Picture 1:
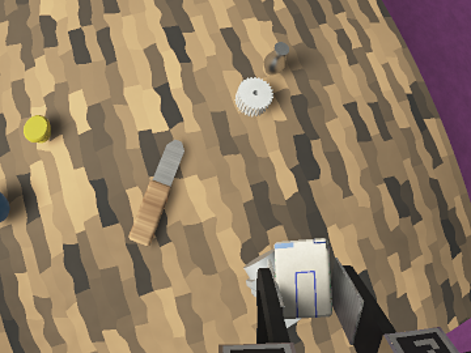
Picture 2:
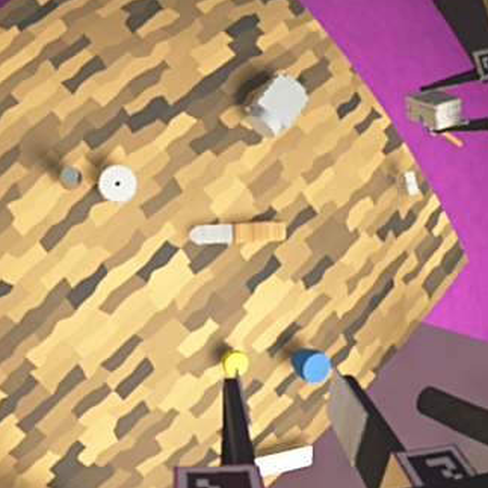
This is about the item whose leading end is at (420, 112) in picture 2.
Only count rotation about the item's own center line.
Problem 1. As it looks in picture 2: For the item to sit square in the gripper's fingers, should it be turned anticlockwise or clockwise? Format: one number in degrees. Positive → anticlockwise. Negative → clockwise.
18.5
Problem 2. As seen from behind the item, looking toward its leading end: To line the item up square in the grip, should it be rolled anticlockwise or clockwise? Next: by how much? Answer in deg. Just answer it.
Clockwise, 18.5°
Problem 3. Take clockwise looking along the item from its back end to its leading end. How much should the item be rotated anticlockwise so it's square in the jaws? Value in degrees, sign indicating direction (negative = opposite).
-18.5
